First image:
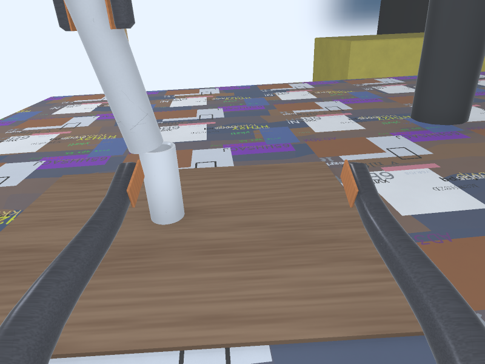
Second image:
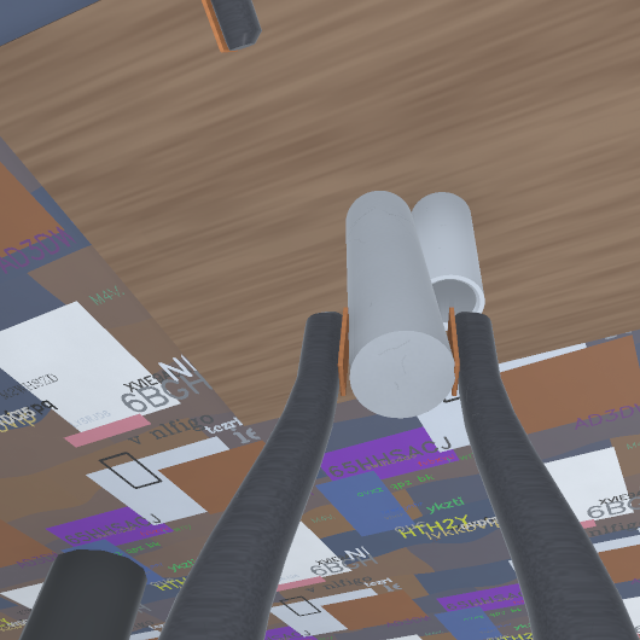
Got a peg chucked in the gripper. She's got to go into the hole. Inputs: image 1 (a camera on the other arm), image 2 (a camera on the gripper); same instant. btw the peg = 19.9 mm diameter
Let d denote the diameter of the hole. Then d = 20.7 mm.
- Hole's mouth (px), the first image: (156, 147)
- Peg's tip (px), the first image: (146, 144)
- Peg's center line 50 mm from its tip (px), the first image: (110, 54)
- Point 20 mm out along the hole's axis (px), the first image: (152, 120)
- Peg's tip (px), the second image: (379, 223)
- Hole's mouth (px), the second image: (448, 304)
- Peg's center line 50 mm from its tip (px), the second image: (391, 303)
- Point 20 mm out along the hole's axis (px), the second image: (452, 340)
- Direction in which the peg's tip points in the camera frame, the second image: [-0.08, -0.53, 0.84]
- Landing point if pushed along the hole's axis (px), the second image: (380, 191)
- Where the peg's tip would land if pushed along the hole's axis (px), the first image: (151, 175)
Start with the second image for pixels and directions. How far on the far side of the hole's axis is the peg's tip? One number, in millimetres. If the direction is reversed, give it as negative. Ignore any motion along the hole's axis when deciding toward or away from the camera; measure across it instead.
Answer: -47
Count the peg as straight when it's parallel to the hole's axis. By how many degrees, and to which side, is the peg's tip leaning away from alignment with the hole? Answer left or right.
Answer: 5.3 degrees, left
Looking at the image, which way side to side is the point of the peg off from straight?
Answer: Left
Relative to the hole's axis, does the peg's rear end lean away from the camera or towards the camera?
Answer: Towards
